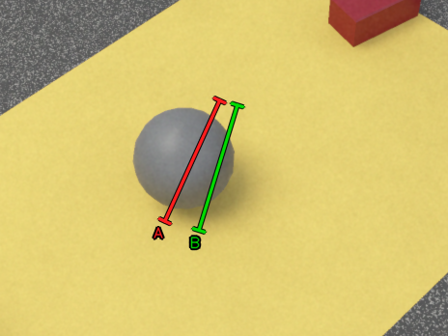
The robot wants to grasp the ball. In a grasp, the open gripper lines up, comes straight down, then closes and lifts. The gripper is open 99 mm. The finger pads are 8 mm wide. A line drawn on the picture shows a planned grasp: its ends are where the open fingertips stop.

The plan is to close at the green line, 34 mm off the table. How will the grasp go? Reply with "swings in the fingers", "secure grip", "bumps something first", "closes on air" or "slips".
slips
